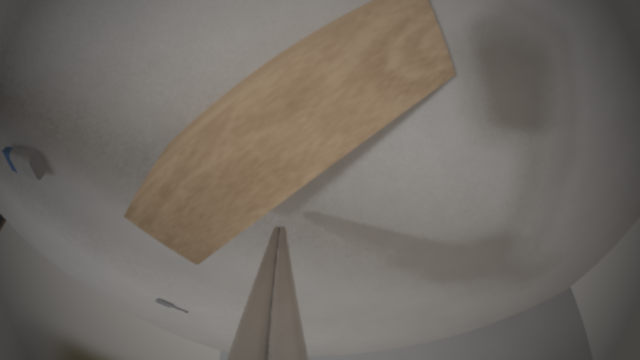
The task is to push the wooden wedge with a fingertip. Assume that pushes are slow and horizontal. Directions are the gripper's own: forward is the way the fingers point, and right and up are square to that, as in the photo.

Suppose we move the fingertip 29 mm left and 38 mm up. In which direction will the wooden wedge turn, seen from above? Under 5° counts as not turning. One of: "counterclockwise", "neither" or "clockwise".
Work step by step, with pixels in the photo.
The push goes from (280, 229) to (193, 169).
In the photo, it goes mostly left.
The center of mass is at (249, 146).
The push's line passes below the center of mass.
Pushing left, below the center of mass, turns it clockwise.
Answer: clockwise

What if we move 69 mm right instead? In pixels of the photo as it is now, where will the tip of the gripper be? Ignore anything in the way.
(426, 224)

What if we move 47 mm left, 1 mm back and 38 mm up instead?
(155, 171)

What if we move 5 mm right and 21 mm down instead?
(296, 251)

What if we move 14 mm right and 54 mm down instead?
(315, 277)
